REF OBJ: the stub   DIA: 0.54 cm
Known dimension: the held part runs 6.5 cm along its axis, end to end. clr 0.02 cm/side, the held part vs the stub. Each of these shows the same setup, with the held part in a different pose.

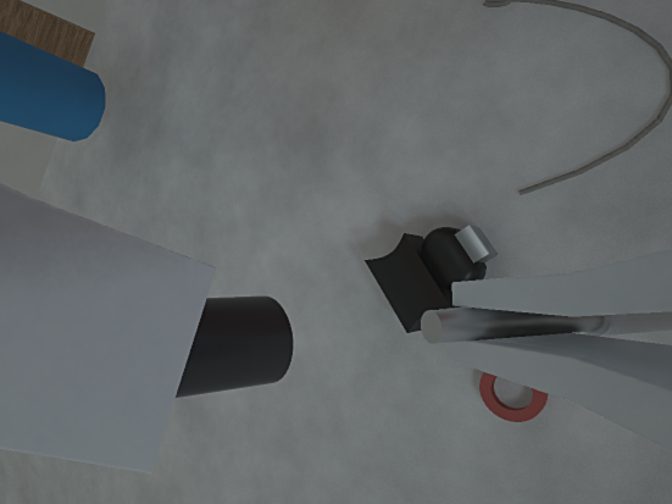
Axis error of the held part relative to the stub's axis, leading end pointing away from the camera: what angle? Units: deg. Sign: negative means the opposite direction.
17
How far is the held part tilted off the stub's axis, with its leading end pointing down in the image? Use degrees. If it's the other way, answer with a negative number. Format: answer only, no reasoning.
-1
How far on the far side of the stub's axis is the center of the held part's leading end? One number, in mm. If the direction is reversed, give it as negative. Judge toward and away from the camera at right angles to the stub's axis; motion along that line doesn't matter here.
1.2

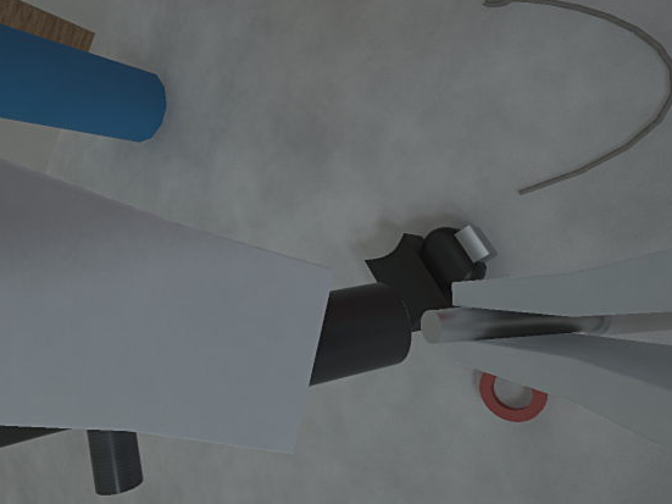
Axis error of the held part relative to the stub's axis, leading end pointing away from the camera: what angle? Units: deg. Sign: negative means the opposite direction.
3
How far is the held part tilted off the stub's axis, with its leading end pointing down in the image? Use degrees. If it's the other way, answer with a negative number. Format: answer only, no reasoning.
-7
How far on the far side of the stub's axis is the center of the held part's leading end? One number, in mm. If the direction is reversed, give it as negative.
-1.1
